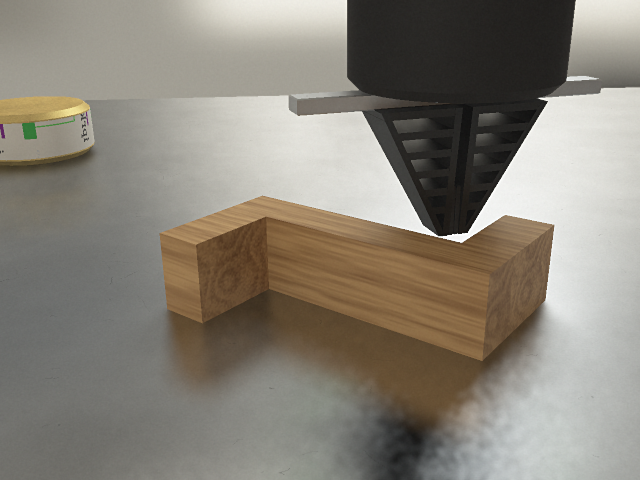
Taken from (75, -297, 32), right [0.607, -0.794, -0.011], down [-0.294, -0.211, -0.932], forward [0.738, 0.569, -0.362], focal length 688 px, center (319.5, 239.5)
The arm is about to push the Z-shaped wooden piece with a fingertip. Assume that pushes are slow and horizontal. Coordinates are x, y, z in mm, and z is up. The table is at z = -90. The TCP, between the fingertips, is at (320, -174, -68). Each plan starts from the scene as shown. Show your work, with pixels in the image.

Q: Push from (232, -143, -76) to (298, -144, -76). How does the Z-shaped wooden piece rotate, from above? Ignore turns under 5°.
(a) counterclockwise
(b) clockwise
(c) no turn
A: Center of mass: (358, 267)
Path: (248, 303) to (354, 247)
Looking along the push, its line passes 16 mm left of the center of mass.
Pushing on the left turns it clockwise.
Answer: b

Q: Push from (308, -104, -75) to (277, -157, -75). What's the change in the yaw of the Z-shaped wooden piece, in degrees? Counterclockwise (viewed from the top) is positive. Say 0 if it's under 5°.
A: Center of mass: (358, 267)
Path: (297, 220) to (351, 268)
Looking along the push, its line passes 1 mm right of the center of mass.
The fingertip meets that side 60° from head-on, so it slides along it, and the force ends up right of the center of mass.
That turns it counterclockwise.
Answer: 26
